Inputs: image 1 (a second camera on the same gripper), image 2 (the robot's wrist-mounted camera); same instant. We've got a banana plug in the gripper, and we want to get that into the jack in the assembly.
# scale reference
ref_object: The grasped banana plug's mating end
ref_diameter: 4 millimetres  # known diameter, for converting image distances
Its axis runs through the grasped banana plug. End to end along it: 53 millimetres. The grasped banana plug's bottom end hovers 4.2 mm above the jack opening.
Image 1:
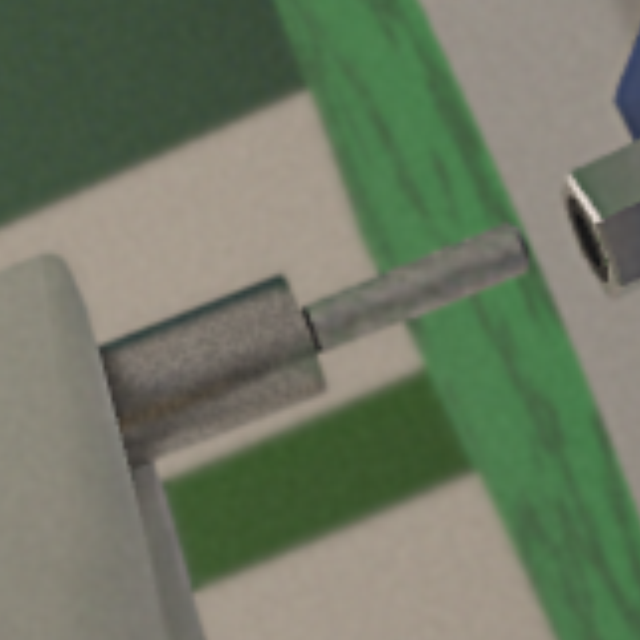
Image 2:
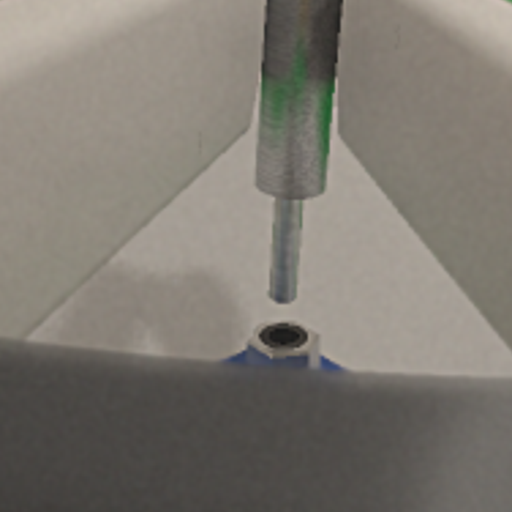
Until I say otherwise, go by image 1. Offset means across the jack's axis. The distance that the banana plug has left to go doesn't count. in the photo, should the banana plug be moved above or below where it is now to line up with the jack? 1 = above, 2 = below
2
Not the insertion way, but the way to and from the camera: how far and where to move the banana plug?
2.9 mm closer to the camera
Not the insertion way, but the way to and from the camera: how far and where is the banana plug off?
2.9 mm too far from the camera
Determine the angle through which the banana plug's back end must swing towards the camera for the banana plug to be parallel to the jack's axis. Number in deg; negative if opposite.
-2
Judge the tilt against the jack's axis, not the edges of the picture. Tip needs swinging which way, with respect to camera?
Toward the camera.
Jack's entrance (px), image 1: [587, 239]
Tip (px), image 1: [523, 244]
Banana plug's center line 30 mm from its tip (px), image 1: [157, 390]
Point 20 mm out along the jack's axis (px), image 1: [345, 349]
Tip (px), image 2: [282, 299]
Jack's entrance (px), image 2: [283, 336]
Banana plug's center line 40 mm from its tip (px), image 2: [302, 28]
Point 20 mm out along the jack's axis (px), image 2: [285, 209]
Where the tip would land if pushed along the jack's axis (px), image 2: [282, 324]
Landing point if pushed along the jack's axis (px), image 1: [571, 222]
